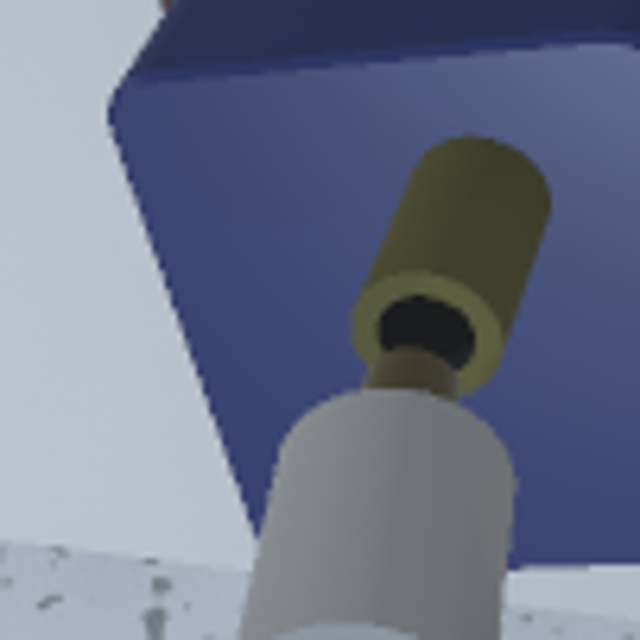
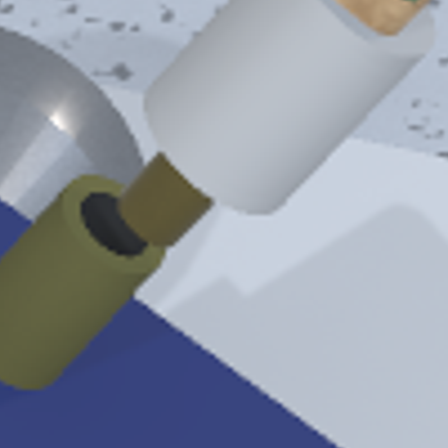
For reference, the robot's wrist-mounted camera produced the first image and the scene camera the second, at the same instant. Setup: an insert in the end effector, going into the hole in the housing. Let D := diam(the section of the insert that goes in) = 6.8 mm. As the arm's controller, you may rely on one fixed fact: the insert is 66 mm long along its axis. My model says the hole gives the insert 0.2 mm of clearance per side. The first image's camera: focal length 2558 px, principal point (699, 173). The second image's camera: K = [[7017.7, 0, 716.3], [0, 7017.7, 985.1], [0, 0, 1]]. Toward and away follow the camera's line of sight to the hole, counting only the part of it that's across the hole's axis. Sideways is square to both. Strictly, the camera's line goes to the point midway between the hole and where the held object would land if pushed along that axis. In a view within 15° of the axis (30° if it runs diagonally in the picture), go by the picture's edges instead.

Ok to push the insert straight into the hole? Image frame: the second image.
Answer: No. Tilt the insert's rear end 7 degrees towards the camera, pivoting on its tip. Shift the insert 1.9 mm left. Then guide it straight in.
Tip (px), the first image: (412, 384)
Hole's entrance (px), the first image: (426, 336)
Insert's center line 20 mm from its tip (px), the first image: (379, 580)
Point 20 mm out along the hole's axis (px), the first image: (355, 521)
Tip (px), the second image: (147, 219)
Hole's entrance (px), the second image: (114, 224)
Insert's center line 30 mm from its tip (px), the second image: (349, 2)
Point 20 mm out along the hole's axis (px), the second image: (235, 90)
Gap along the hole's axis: 3.2 mm
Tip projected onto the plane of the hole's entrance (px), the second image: (128, 240)
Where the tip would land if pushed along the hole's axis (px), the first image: (422, 357)

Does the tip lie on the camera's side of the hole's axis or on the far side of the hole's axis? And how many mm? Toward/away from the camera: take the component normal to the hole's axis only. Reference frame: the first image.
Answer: Far side, 1.9 mm

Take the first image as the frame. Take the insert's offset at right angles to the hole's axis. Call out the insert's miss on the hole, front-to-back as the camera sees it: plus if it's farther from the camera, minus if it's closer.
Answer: +1.9 mm
